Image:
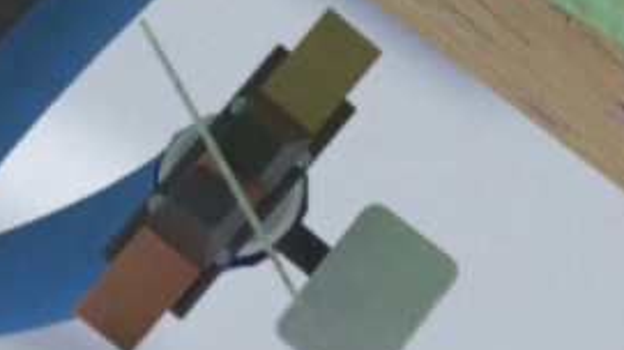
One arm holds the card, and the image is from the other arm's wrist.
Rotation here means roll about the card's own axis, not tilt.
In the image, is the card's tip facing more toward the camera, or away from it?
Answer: Toward
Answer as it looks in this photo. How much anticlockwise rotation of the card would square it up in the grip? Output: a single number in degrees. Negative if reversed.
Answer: 21
